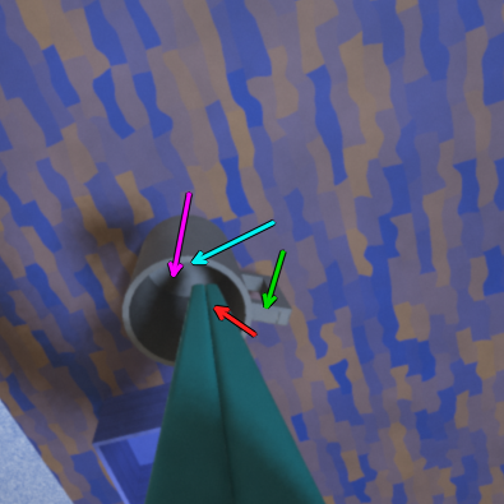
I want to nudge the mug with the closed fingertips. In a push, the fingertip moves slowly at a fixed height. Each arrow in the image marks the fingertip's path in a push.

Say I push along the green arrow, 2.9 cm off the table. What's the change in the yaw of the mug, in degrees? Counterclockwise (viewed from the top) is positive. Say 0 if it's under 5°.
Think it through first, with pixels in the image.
The push goes from (282, 252) to (266, 306).
In the image, it goes mostly down.
The center of mass is at (195, 279).
The push's line passes right of the center of mass.
Pushing down, right of the center of mass, turns it clockwise.
Answer: -24
